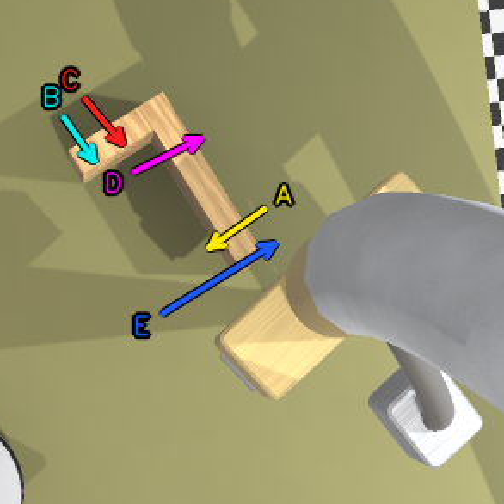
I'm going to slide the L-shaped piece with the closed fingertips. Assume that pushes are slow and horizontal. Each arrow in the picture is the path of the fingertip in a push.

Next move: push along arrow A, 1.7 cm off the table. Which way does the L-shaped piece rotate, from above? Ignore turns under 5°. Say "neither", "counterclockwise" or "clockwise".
clockwise
